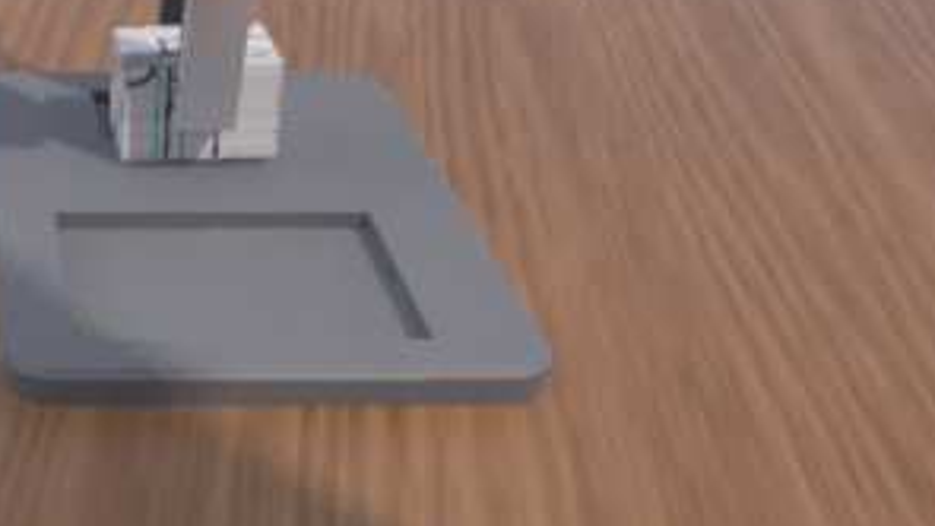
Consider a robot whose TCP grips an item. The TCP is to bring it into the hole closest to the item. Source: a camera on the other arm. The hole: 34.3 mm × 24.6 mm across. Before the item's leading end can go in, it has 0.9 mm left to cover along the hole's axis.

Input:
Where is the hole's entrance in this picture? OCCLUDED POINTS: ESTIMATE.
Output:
(178, 114)

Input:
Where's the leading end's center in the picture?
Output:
(190, 139)

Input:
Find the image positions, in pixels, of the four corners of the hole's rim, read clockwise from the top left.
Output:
(90, 89), (249, 89), (271, 140), (102, 140)

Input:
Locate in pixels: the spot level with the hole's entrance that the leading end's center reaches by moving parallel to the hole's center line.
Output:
(190, 143)

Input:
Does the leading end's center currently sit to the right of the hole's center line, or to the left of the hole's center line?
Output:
Right

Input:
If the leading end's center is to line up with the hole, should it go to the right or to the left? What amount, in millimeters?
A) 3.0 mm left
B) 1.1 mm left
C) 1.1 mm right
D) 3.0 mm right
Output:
A

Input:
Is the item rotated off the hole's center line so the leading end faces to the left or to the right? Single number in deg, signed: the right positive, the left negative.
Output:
2

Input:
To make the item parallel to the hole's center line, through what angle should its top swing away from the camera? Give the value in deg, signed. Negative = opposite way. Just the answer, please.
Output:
-2

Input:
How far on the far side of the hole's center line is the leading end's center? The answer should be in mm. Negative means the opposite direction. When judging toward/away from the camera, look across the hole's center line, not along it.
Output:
-13.4

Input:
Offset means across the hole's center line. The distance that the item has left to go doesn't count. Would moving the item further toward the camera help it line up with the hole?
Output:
No

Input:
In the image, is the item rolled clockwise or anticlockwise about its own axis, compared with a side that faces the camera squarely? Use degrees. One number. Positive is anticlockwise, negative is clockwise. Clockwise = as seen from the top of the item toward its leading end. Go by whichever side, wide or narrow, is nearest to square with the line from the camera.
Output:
10

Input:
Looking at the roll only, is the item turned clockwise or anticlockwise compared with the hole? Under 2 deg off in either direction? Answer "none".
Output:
none

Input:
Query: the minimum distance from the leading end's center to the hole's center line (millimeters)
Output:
13.7 mm
